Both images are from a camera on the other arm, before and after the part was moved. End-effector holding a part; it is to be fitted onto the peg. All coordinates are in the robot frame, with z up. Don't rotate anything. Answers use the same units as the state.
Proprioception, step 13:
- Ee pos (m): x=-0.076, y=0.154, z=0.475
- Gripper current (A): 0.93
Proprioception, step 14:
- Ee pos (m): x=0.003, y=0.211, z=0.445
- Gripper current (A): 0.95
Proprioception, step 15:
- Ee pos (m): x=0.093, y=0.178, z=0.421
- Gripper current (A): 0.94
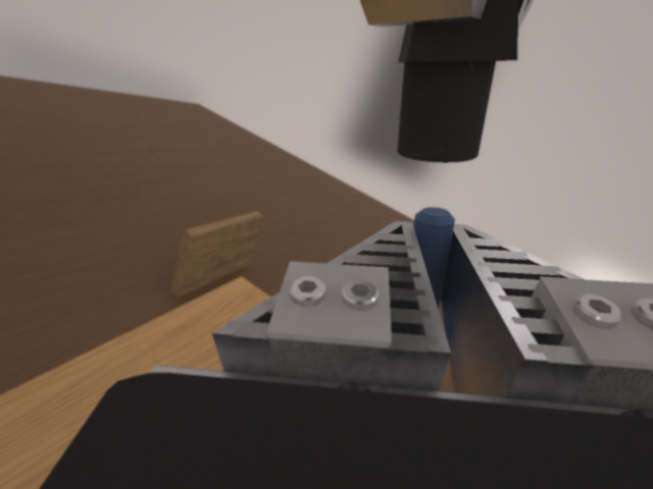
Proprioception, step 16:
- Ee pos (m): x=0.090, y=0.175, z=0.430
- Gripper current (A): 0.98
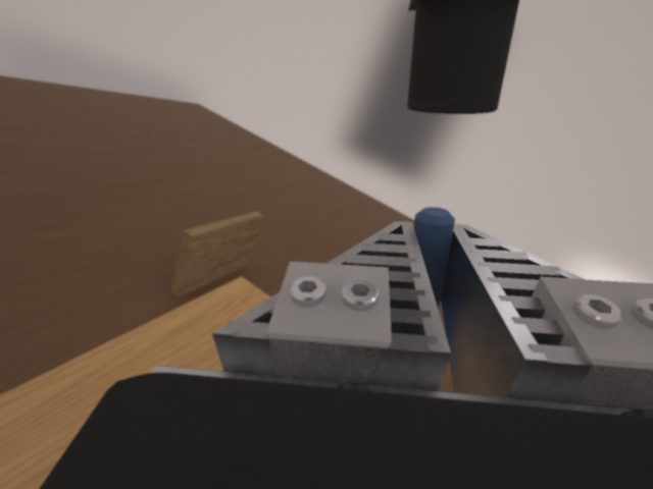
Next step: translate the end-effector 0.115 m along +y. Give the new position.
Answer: x=0.090, y=0.290, z=0.430
